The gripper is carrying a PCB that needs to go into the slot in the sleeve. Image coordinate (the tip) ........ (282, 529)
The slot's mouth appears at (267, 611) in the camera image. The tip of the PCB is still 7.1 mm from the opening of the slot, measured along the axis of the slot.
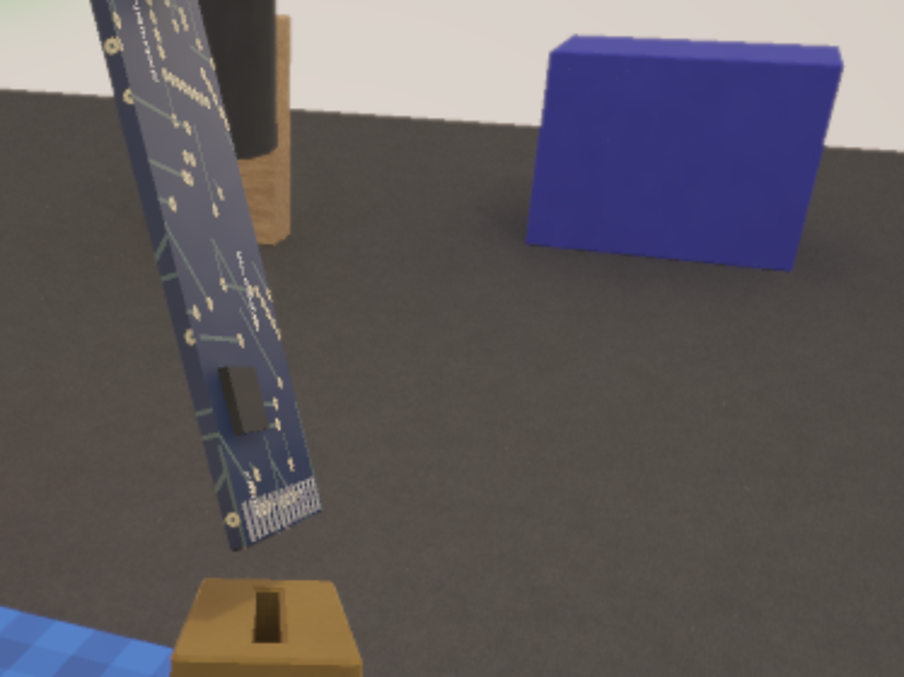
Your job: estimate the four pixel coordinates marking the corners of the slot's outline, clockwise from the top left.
(256, 587), (279, 588), (281, 642), (251, 641)
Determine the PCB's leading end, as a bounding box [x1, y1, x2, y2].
[231, 511, 323, 552]
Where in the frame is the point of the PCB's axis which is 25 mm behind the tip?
(220, 282)
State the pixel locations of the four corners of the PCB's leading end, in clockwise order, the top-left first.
(231, 552), (309, 514), (323, 511), (247, 548)
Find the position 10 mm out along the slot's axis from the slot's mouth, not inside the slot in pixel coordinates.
(270, 506)
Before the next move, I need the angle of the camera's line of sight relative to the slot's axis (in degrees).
80
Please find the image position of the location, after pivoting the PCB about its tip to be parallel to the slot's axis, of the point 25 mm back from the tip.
(289, 272)
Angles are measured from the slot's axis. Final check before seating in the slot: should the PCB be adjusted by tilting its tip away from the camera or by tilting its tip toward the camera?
It should be adjusted by tilting its tip 2° away from the camera.
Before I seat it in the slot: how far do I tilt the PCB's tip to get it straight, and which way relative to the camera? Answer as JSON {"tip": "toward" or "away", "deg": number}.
{"tip": "away", "deg": 2}
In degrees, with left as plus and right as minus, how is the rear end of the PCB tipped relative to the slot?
+16°
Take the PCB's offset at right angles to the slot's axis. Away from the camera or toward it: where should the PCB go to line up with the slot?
Toward it
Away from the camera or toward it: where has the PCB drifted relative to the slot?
Away from it
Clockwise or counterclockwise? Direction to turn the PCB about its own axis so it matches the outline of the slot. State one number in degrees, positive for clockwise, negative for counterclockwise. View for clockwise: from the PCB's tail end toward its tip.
-17
